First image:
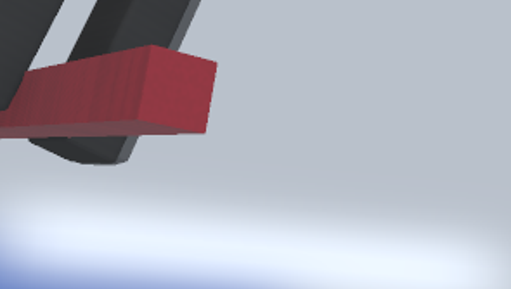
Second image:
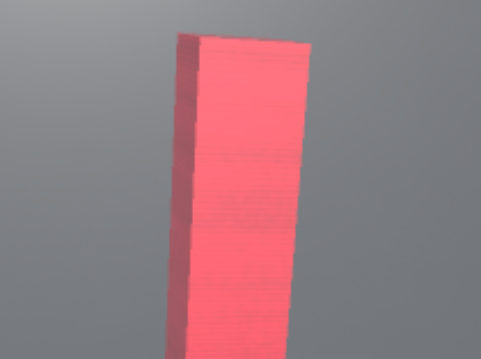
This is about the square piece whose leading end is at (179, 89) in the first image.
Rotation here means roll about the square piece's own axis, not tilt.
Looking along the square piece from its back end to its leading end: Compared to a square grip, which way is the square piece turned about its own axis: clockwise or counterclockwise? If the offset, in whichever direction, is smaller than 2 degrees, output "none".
Clockwise
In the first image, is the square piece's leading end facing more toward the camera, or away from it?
Toward
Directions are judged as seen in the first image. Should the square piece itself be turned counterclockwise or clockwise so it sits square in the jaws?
Clockwise
